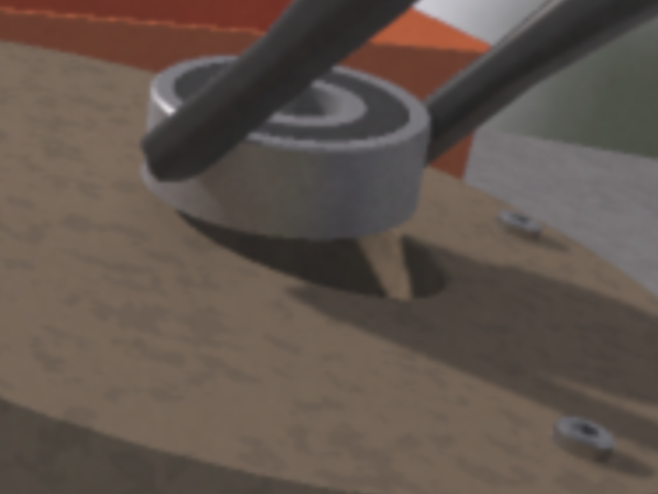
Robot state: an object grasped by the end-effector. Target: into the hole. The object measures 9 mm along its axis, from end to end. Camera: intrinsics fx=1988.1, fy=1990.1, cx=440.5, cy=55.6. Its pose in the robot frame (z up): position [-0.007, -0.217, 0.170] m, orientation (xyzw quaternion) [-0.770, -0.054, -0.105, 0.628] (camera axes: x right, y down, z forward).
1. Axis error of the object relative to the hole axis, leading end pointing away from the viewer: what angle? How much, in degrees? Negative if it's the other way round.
6

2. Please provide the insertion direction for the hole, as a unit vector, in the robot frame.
[-0.08, 0.00, -1.00]

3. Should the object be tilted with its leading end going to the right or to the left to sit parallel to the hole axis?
Left

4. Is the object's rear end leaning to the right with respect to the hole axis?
No

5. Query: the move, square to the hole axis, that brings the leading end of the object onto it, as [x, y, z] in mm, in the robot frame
[4.3, 0.1, -0.4]

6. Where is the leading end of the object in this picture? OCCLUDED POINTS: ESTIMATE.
[281, 184]

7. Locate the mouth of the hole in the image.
[312, 236]

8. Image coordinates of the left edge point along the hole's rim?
[177, 193]

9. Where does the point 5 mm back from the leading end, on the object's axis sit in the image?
[287, 134]

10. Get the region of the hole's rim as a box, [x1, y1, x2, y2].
[176, 181, 446, 296]

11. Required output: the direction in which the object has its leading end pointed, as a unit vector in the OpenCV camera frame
[-0.15, 0.95, 0.28]

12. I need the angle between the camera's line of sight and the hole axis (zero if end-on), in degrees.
73°

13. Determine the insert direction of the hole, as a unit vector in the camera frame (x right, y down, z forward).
[-0.31, 0.93, 0.18]

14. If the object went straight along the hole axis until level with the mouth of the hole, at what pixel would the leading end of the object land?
[268, 223]
